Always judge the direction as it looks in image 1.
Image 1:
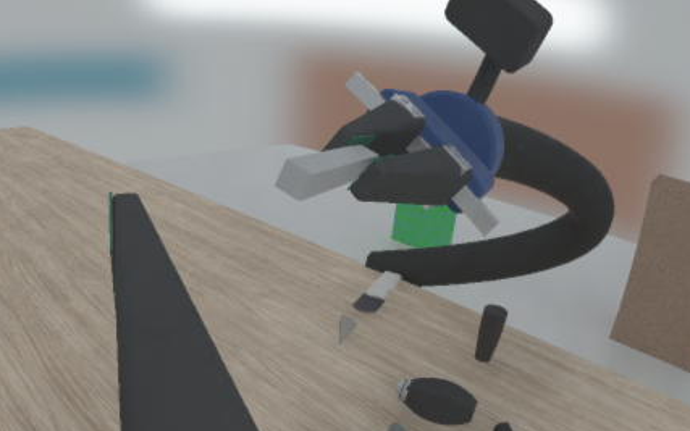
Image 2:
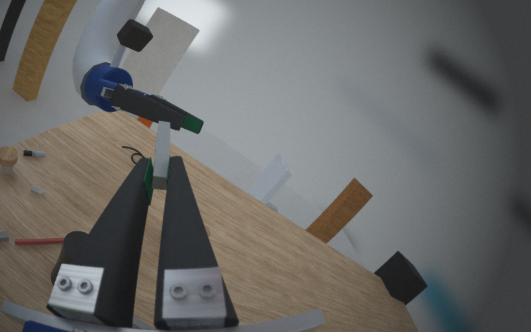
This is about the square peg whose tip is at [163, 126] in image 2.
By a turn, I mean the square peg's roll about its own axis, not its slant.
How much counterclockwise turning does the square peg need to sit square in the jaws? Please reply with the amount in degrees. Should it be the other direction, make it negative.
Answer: -16

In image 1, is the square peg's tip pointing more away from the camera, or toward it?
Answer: toward

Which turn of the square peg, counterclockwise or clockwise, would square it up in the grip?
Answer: clockwise
